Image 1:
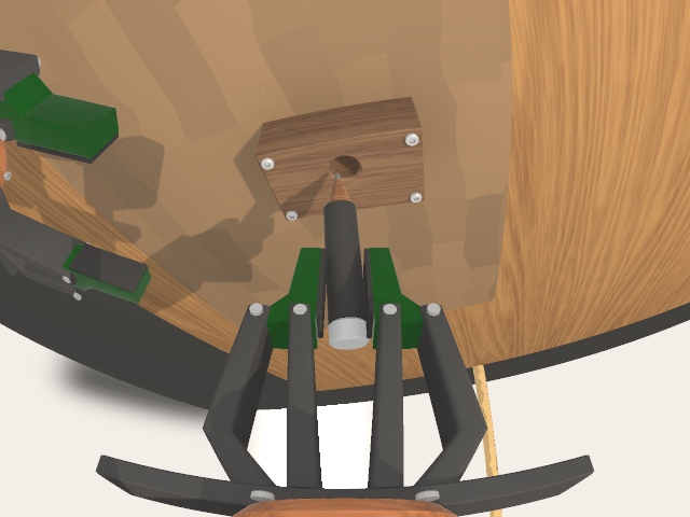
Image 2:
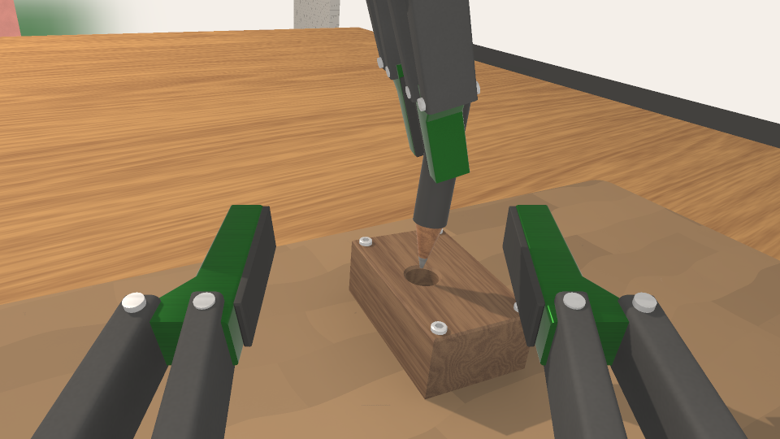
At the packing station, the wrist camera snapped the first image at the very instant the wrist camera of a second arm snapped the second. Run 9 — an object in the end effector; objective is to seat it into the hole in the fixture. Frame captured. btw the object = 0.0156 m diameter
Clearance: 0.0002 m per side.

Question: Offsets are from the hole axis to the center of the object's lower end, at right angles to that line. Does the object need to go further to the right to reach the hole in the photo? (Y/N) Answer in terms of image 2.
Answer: Y
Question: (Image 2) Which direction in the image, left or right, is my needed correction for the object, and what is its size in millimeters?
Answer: Right, 1.1 mm
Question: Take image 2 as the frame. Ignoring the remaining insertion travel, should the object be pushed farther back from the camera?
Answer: Yes.
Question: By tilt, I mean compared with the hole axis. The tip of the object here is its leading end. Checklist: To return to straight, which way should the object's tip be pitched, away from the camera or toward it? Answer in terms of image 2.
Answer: The tip should be pitched 3° away from the camera.
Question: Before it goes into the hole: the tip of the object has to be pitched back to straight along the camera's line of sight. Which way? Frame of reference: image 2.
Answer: Away from the lens
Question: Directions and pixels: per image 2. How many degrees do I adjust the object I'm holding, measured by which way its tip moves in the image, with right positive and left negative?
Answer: 3°
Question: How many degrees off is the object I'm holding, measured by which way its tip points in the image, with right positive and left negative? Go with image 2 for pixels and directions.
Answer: -3°
